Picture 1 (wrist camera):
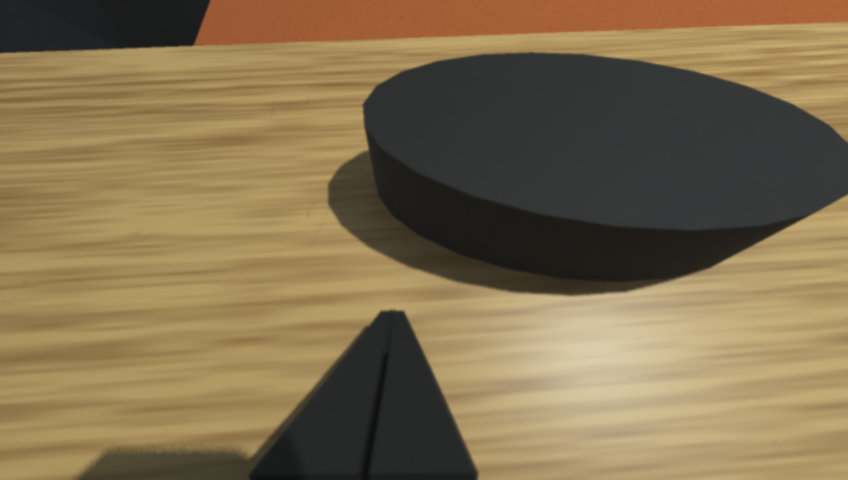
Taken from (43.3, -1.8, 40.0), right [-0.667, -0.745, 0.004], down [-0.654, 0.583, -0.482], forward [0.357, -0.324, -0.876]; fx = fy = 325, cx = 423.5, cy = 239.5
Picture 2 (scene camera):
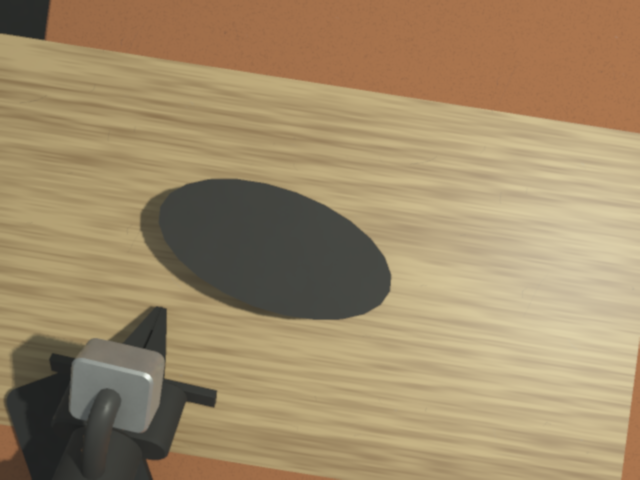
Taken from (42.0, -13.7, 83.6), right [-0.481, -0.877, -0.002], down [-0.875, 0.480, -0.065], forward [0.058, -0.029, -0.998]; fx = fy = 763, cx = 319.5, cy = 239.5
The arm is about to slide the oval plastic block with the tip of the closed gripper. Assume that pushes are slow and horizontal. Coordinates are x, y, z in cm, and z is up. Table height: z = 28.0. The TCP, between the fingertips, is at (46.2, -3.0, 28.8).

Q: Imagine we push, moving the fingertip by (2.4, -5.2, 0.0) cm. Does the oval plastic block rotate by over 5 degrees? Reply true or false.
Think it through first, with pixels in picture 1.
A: The push goes from (393, 321) to (453, 197).
In picture 1, it goes mostly up.
The center of mass is at (574, 164). Projected to the push's height, it's at (562, 183).
The push's line passes left of the center of mass.
Pushing up, left of the center of mass, turns it clockwise.
Answer: true

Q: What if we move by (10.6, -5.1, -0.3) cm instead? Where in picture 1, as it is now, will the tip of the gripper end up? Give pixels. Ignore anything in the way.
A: (340, 105)

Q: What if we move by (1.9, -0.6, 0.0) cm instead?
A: (373, 272)

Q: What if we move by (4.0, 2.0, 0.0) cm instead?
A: (282, 277)

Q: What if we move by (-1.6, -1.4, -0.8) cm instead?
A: (453, 333)
